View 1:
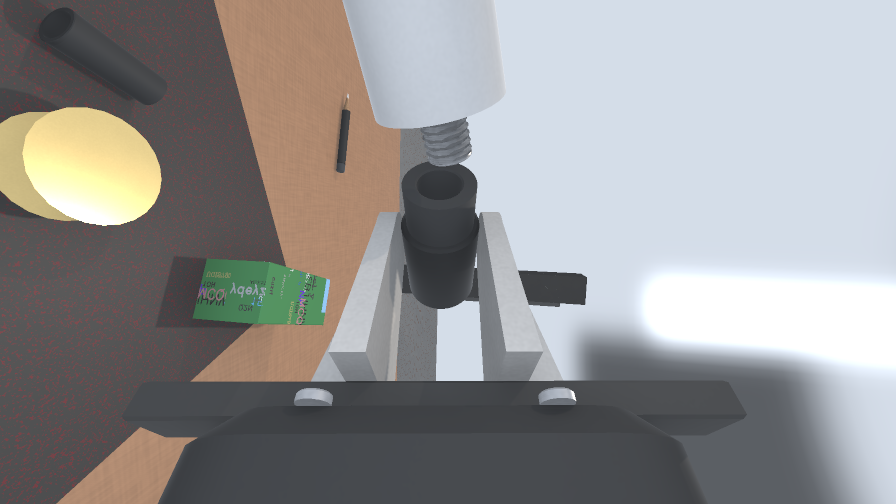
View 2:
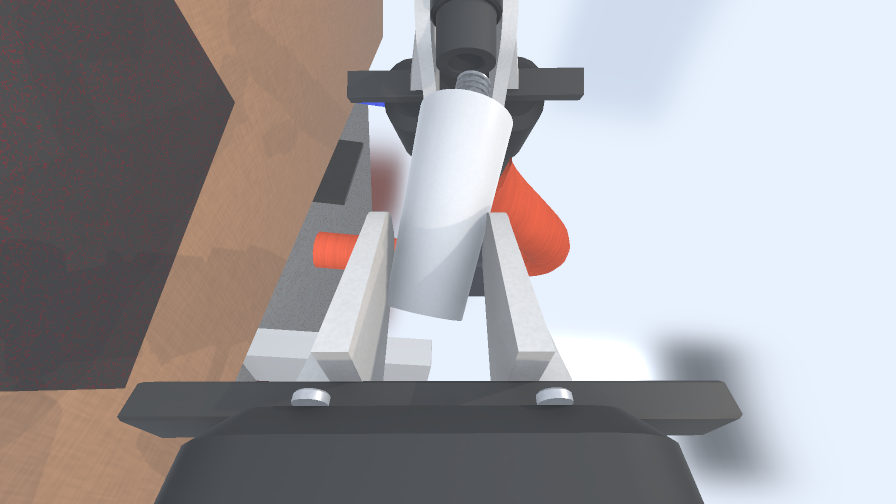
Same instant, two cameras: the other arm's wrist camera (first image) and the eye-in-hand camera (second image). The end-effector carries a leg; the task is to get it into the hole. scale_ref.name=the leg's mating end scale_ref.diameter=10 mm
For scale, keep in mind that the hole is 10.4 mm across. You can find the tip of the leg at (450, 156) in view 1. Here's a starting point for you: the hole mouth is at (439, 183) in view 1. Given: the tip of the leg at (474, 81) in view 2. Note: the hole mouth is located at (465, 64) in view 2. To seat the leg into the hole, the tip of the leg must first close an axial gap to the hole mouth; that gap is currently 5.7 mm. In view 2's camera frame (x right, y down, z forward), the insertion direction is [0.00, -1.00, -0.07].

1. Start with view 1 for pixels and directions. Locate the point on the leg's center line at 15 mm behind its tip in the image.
(435, 81)
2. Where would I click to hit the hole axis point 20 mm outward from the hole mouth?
(438, 95)
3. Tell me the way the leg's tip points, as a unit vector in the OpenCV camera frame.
[0.19, 0.75, 0.63]
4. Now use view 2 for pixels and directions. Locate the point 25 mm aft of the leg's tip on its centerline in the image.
(456, 165)
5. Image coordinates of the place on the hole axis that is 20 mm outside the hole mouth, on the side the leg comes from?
(465, 135)
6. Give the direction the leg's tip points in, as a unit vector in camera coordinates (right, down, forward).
[0.21, -0.97, 0.12]
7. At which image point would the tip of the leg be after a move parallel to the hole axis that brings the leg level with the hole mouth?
(474, 60)
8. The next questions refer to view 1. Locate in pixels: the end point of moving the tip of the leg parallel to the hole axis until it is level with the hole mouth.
(450, 177)
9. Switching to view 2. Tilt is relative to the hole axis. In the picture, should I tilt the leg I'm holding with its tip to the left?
Yes
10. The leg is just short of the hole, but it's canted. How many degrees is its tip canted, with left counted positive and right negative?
-11°
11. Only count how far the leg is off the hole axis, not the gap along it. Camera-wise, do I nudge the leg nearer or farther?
farther
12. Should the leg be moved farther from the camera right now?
Yes
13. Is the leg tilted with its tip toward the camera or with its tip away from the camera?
It's tilted 12° with its tip away from the camera.
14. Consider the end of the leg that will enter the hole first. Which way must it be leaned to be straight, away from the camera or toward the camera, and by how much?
Toward the camera, 12°
